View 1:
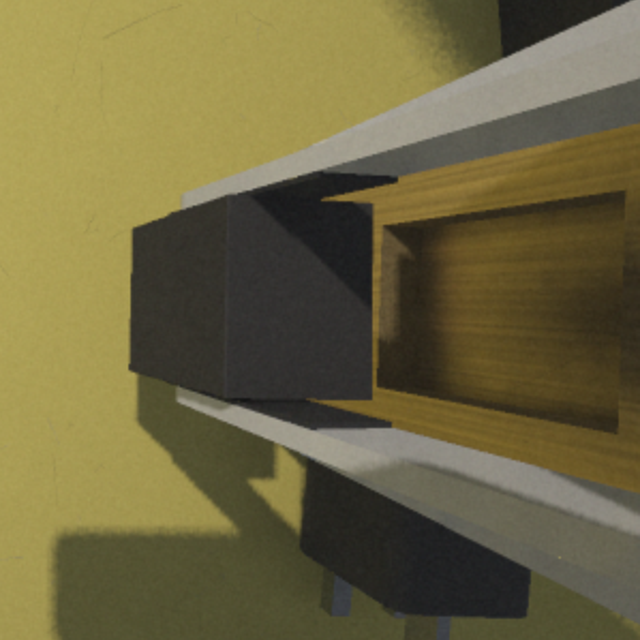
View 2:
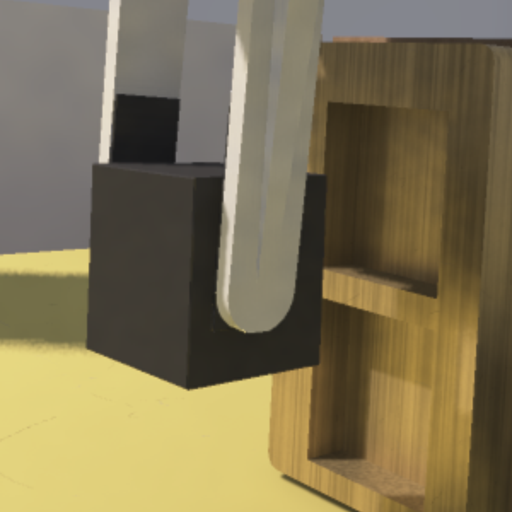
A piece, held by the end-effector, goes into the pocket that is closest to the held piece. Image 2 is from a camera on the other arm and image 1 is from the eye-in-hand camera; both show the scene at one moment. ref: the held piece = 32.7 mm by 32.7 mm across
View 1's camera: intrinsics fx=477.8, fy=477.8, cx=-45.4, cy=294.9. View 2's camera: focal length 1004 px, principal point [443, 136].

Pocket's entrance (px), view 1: [476, 308]
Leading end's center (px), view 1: [293, 302]
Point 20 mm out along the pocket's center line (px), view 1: [377, 304]
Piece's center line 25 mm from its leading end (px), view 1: [175, 297]
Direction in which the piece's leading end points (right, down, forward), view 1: [0.99, 0.04, 0.11]
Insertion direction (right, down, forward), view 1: [0.99, 0.04, 0.11]
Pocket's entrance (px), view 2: [379, 194]
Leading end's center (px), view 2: [267, 257]
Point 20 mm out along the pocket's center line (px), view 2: [300, 197]
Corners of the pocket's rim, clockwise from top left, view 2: [327, 101], [448, 111], [437, 299], [317, 268]
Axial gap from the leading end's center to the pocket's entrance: 26.8 mm
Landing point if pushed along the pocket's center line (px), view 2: [376, 247]
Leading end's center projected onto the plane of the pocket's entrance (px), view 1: [413, 307]

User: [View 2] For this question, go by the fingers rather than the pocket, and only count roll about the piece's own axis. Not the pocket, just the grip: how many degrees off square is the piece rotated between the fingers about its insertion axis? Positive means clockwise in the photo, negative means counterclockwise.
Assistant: -2°

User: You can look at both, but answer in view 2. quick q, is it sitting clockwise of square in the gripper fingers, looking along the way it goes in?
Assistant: no

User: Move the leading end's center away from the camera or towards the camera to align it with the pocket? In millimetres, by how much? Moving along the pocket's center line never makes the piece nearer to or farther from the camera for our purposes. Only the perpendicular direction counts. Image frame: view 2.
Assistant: Towards, 1.9 mm

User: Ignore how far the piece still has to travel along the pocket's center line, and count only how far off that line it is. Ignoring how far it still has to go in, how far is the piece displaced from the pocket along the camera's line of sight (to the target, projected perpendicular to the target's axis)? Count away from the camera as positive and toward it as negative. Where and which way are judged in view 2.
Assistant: +1.9 mm

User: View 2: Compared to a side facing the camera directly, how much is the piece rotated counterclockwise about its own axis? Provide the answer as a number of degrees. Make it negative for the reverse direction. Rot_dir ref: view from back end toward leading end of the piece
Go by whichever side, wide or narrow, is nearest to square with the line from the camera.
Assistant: -11

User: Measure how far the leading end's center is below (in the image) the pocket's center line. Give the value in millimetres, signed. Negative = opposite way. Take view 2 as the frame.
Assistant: 10.5

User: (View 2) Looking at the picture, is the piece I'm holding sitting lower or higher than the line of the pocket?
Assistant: lower

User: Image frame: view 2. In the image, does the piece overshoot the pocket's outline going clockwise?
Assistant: No.

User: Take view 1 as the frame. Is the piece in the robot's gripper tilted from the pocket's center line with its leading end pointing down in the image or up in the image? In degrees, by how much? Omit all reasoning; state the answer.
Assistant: 0°
